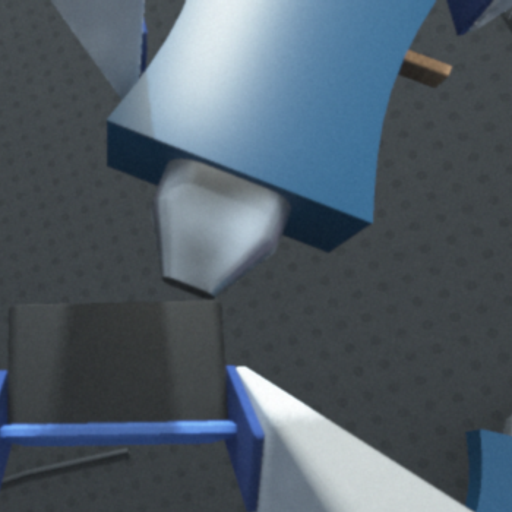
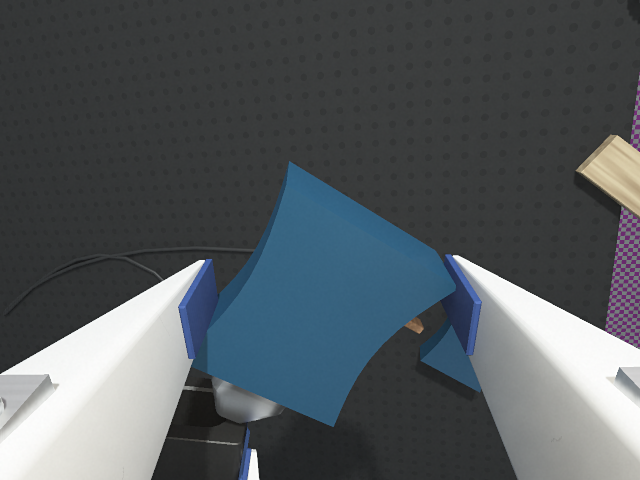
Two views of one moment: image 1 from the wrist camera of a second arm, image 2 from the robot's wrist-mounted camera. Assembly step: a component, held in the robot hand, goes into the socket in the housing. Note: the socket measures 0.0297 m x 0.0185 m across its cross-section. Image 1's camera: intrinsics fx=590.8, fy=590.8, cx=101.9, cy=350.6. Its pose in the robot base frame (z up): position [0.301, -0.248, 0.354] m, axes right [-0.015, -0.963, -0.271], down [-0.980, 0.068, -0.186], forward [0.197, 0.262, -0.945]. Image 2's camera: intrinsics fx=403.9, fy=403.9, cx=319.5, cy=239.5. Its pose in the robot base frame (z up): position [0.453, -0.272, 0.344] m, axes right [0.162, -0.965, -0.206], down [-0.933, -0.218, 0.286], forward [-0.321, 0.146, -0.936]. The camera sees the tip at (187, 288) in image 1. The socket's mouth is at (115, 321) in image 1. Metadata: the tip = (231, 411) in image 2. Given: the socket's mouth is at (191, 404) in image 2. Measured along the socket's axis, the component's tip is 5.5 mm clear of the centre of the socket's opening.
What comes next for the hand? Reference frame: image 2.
Tilt the component's rear end 22° left and 9° farther from the camera, pivoting on its tip. Roll it 2° clockwise, as seen from its rear end. Shift the component 15.0 mm left and 9.3 mm farther from the camera. Then slide it straight in.
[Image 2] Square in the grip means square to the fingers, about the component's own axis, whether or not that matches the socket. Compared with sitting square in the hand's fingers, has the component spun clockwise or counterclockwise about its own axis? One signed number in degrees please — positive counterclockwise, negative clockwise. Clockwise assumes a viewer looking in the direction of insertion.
3
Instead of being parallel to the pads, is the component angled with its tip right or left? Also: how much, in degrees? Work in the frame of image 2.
34° left
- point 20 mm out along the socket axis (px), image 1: (113, 239)
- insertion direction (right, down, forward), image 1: [0.02, 0.98, -0.19]
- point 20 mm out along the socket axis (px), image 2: (194, 362)
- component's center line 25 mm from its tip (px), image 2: (264, 366)
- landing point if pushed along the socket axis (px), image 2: (230, 422)
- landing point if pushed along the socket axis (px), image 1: (189, 312)
